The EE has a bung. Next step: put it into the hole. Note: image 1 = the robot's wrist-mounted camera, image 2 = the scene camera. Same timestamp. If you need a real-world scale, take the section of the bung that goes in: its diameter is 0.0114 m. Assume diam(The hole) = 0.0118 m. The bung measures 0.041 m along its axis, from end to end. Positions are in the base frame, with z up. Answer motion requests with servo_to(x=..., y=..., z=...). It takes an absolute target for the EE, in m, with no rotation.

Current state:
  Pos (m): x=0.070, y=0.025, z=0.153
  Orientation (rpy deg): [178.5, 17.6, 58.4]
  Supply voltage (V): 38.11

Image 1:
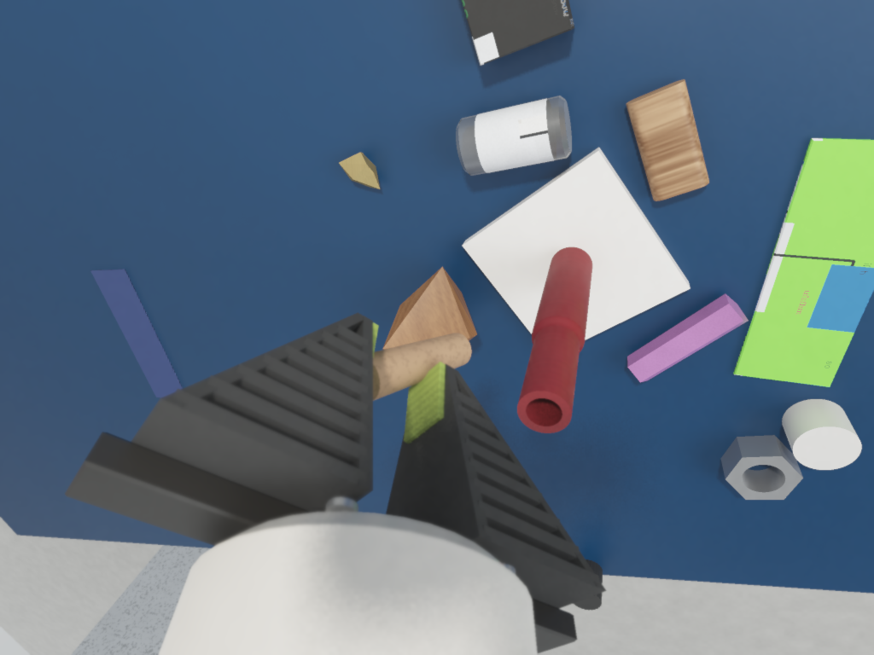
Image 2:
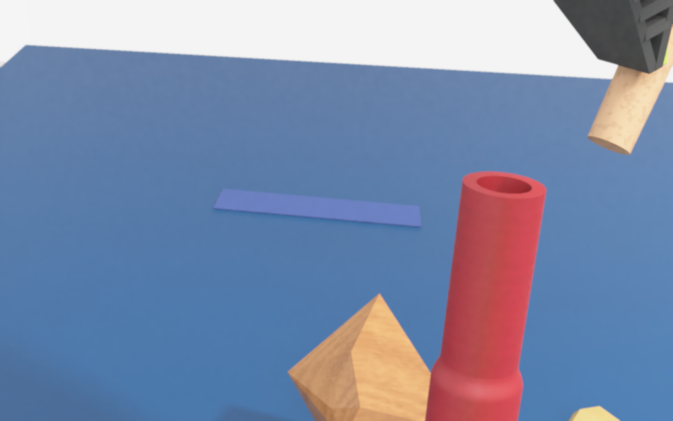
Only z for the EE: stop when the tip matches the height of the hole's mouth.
servo_to(x=0.070, y=0.025, z=0.149)
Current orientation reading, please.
[178.5, 17.6, 58.4]
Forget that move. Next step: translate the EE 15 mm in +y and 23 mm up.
servo_to(x=0.070, y=0.040, z=0.176)
